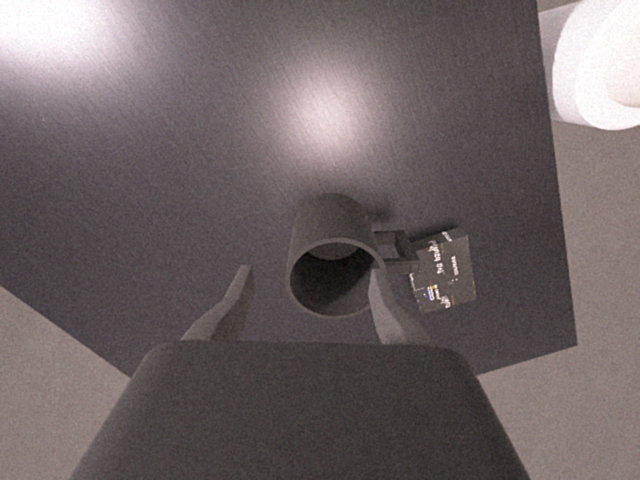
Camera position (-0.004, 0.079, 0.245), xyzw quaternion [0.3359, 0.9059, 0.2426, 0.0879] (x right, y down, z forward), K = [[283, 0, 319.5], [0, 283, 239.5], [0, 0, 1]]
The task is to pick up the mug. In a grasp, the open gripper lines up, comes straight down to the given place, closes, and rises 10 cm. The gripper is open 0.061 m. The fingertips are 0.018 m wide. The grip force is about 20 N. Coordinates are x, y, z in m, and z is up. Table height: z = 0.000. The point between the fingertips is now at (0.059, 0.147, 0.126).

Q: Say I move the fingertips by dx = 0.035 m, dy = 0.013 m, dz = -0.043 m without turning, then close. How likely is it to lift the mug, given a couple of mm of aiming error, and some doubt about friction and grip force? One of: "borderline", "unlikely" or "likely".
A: borderline

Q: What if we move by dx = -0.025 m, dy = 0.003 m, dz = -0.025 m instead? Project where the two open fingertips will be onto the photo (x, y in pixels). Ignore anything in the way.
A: (295, 232) and (400, 236)

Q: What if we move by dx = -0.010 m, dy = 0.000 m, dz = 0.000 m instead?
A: (267, 269) and (385, 272)

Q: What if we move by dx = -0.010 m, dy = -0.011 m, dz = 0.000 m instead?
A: (251, 255) and (373, 259)

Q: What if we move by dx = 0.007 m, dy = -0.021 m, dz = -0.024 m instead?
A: (227, 237) and (332, 240)
